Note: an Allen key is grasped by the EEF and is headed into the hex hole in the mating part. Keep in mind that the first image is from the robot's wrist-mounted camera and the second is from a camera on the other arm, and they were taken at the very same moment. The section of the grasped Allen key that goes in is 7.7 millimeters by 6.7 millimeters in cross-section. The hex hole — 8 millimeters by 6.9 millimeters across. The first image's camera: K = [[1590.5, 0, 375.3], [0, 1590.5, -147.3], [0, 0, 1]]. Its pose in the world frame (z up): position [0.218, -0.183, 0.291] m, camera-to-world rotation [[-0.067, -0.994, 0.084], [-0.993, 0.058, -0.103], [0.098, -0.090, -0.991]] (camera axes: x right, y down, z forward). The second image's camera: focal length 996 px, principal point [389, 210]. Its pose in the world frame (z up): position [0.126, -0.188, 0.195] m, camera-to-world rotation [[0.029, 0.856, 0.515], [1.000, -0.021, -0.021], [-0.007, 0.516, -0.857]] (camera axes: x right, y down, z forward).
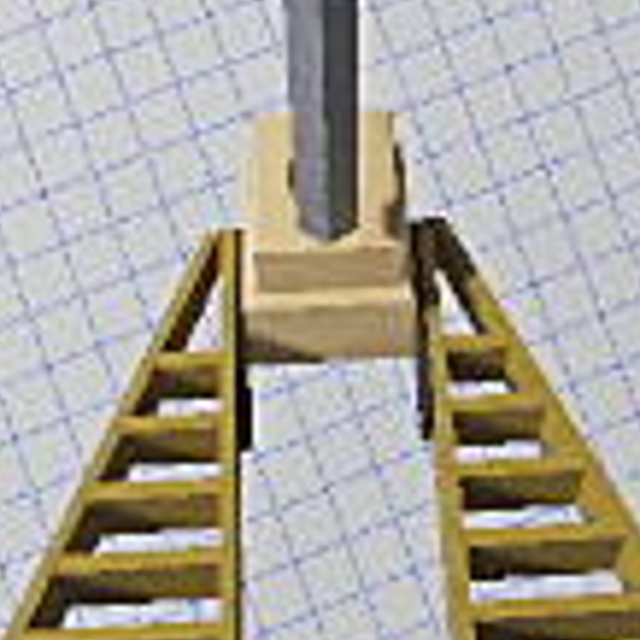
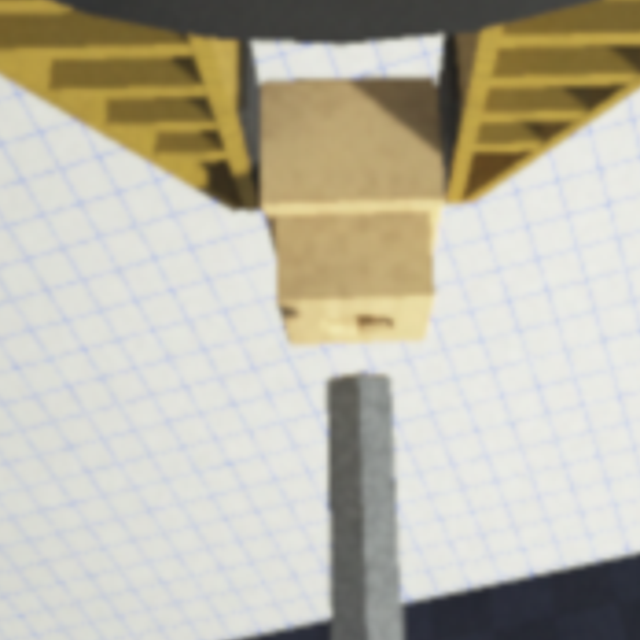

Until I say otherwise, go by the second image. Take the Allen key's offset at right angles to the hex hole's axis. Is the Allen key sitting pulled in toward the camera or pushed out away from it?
Pulled in toward the camera, 10.0 mm.

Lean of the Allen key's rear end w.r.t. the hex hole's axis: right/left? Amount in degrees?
0 degrees
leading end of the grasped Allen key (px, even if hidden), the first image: [327, 216]
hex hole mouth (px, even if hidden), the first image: [324, 176]
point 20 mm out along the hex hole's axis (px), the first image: [321, 78]
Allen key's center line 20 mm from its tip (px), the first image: [324, 113]
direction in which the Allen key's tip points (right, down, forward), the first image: [-0.01, 0.67, 0.74]
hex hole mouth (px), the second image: [357, 324]
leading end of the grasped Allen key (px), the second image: [358, 379]
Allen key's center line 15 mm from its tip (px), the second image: [363, 532]
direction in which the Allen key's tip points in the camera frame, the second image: [-0.04, -0.93, 0.37]
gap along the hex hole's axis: 8.4 mm
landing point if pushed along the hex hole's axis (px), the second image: [356, 300]
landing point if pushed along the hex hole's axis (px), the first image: [328, 253]
